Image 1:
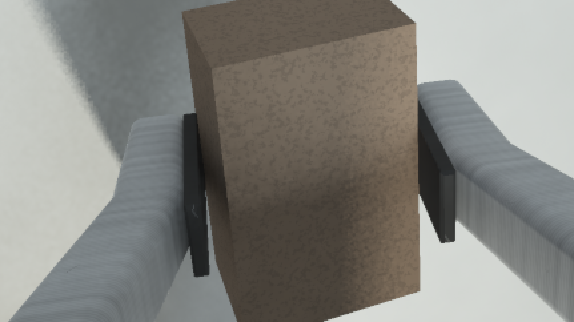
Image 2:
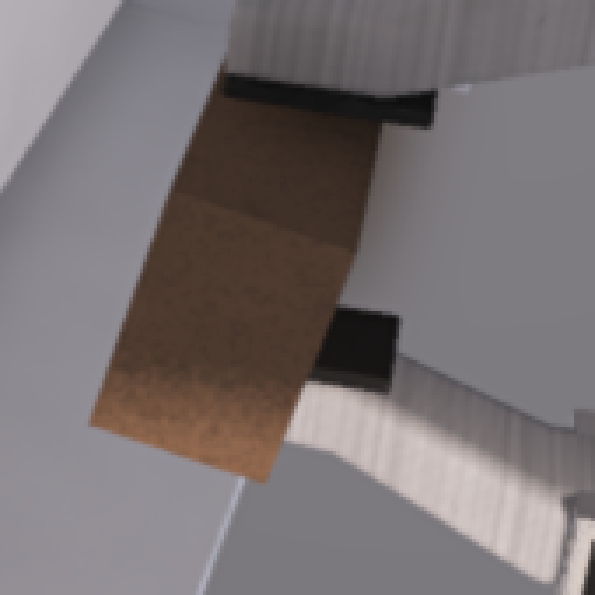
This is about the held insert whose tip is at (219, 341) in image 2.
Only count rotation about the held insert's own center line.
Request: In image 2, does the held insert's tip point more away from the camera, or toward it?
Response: Toward
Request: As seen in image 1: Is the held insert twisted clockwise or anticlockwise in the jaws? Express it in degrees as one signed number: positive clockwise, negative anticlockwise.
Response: -11.5
